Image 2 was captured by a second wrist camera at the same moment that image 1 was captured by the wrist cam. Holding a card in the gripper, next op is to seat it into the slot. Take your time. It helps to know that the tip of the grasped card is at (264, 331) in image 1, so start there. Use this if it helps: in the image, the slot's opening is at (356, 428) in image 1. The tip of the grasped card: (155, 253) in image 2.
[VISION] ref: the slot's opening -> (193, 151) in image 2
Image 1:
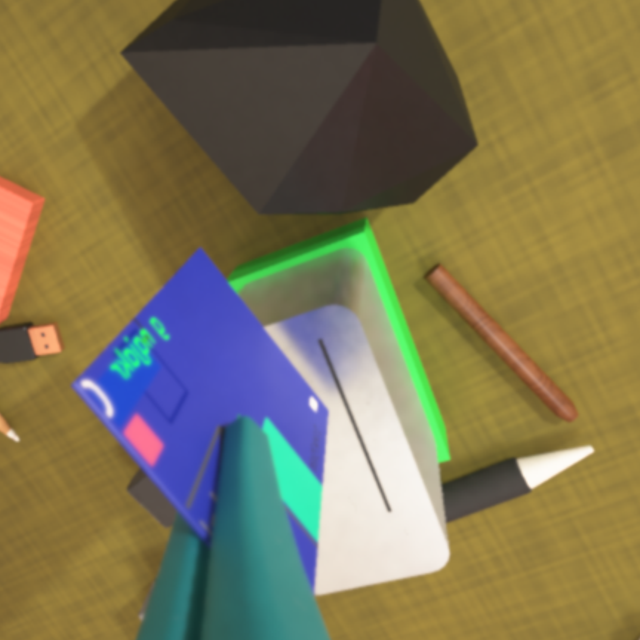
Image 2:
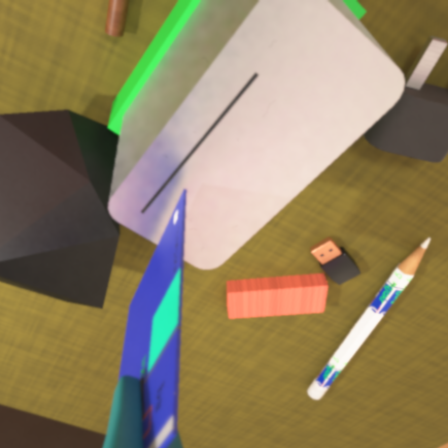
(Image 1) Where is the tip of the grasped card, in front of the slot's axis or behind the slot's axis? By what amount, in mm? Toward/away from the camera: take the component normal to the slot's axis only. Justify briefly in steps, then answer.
Image 1: leading end at (264, 331), slot at (356, 428)
Image 2: leading end at (155, 253), slot at (193, 151)
Let g be the gap along the axis, d the offset away from image 1's camera, and s the offset to the right in image 1
s ≈ -29.0 mm
In image 1 it looks -21.9 mm out along the axis: 0.47 g + 0.87 d + 0.14 s = -21.9
In image 2 it looks 32.3 mm out along the axis: 0.47 g - 0.23 d - 0.85 s = 32.3
Solving: g = 4.9 mm, d = -23.2 mm
So: 23.2 mm in front
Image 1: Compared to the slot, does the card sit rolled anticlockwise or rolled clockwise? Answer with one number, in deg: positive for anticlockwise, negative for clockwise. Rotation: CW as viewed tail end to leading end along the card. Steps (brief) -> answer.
Across its leading end, its midline runs from (202, 252) to (324, 406)
Matched to the slot, that would run from (225, 239) to (301, 417)
So it's rolled about 15° anticlockwise
So: 15
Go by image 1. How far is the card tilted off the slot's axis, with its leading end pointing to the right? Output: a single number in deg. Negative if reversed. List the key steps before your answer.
Leading end at (264, 331)
50 mm back along its center line: (234, 417)
If it were straight, that would be at (223, 420)
The difference has a component of 9.9 px to the right
At about 5.2 px/mm, that's 9.9 / 5.2 = 1.9 mm
Its tail end leans asin(1.9 / 50) = 2° that way, so its leading end points to the left
So: -2
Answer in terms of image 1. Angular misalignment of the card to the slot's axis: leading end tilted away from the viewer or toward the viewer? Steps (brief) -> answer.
If it were straight, the card would be seen about 22° from end-on
It's seen about 20° from end-on
Its tail end leans 22 - 20 = 2° toward the viewer, so its leading end points away from the viewer
So: away
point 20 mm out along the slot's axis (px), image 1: (352, 467)
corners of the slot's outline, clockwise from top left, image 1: (318, 343), (323, 342), (390, 508), (386, 509)
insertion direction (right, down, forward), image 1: [0.22, -0.34, 0.92]
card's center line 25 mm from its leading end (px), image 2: (149, 303)
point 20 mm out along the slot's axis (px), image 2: (194, 187)
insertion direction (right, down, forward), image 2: [0.05, -0.72, 0.69]
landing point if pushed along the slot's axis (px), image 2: (155, 244)
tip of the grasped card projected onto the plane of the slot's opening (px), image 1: (267, 324)
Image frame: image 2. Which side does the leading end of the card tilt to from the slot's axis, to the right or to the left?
right
